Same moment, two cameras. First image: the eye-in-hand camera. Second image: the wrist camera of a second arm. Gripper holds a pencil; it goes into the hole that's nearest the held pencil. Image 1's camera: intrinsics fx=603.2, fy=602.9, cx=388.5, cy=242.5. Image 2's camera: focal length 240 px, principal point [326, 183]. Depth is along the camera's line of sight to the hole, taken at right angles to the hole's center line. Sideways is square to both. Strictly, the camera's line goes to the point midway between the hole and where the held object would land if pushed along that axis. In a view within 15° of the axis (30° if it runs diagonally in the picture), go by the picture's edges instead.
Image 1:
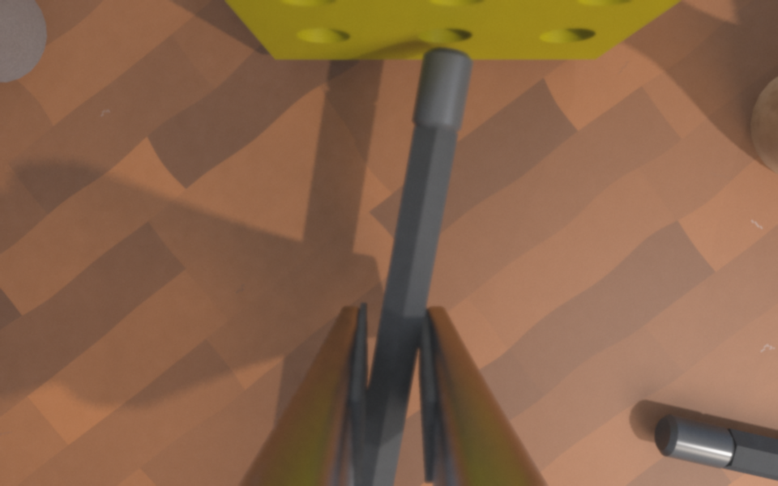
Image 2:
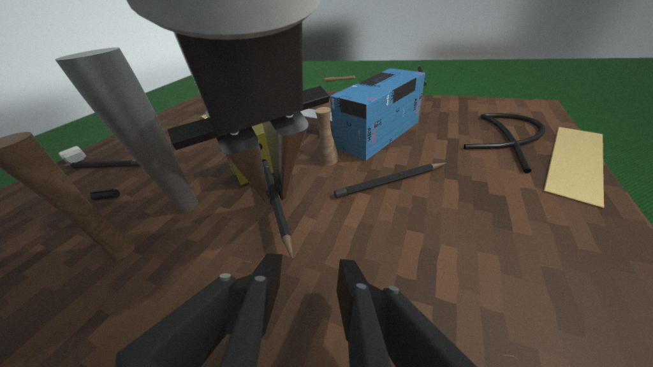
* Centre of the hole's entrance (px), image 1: [445, 35]
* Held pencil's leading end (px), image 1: [449, 52]
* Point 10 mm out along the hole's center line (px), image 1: [444, 97]
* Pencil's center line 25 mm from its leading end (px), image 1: [422, 201]
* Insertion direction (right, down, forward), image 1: [0.00, -1.00, -0.07]
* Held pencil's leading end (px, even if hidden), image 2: [264, 163]
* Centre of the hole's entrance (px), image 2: [263, 162]
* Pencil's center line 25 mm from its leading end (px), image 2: [268, 176]
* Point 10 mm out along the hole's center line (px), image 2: [266, 167]
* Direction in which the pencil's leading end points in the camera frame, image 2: [-0.34, -0.58, 0.74]
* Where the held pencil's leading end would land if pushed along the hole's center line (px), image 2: [264, 162]
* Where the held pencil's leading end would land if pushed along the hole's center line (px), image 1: [449, 35]

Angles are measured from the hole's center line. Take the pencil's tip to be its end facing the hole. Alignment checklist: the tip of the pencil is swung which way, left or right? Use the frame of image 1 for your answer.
right

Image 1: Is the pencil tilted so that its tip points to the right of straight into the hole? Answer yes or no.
yes
